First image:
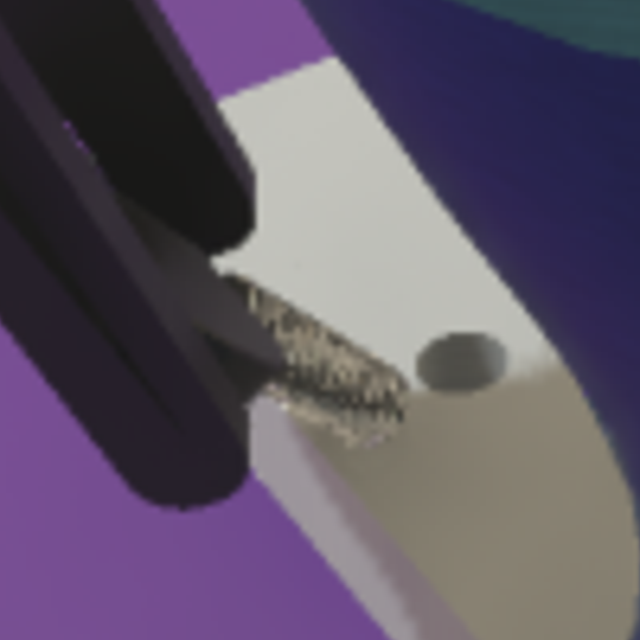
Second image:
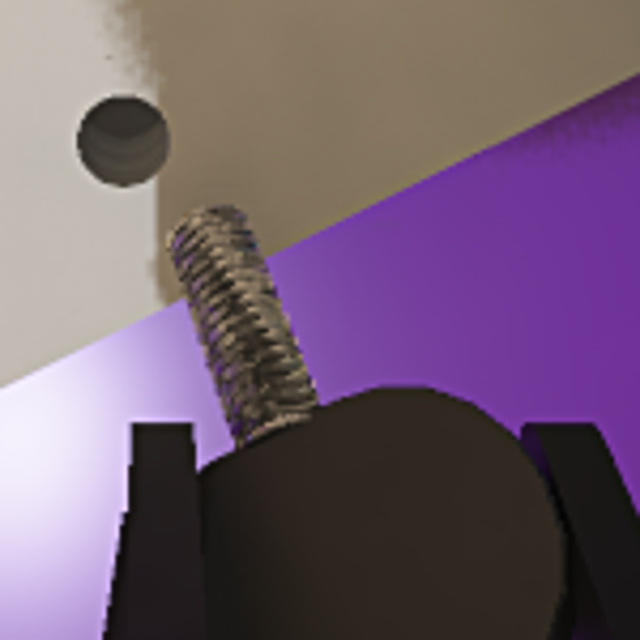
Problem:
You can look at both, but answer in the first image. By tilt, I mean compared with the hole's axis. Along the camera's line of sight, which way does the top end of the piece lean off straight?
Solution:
Toward the camera
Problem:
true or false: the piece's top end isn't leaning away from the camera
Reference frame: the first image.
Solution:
true
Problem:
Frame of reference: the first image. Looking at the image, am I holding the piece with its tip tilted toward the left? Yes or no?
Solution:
No
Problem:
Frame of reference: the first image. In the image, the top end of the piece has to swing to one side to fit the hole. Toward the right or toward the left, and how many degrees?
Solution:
Toward the right, 32°
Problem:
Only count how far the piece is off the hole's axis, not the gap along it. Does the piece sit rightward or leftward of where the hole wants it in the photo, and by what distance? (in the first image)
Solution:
Leftward, 8.2 mm
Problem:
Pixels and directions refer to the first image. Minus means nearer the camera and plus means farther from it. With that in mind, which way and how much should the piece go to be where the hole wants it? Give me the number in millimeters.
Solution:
+7.0 mm
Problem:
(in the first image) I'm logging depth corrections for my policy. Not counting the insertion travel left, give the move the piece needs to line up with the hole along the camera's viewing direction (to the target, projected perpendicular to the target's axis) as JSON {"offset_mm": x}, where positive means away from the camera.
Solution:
{"offset_mm": 7.0}
